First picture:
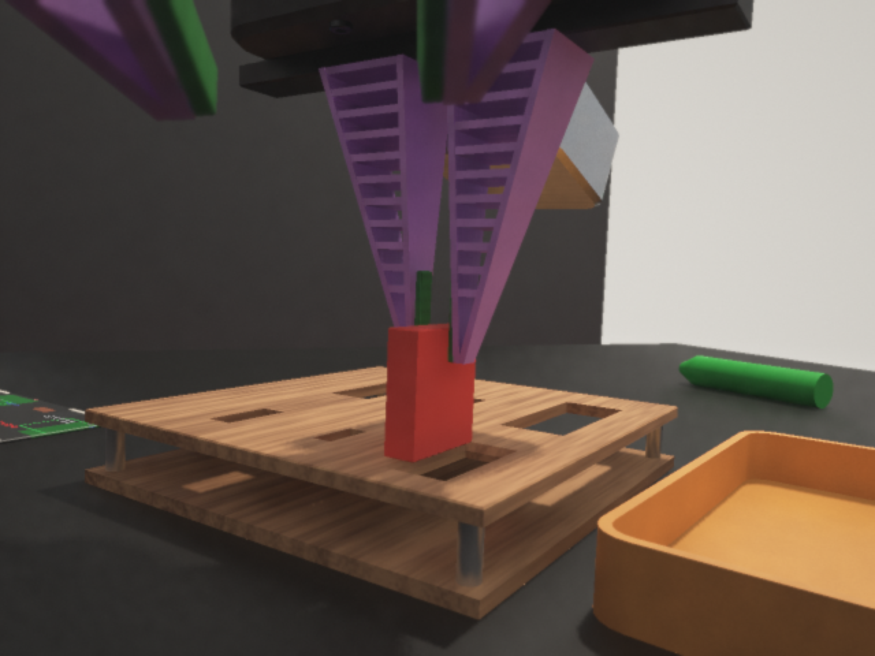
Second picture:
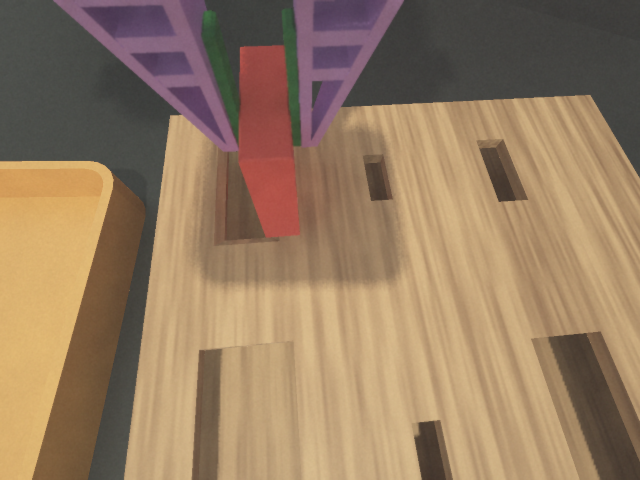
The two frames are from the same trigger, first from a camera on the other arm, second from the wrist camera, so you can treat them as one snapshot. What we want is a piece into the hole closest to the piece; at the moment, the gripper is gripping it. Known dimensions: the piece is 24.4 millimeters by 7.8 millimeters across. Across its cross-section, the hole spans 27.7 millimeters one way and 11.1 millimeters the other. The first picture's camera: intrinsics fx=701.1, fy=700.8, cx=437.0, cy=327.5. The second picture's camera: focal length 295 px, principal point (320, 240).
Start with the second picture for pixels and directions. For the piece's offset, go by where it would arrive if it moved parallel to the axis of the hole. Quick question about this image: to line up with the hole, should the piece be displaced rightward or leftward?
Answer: It should be displaced leftward.
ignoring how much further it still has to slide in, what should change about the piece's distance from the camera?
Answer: make it farther
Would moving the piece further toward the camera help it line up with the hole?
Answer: No
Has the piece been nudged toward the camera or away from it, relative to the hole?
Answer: Toward it
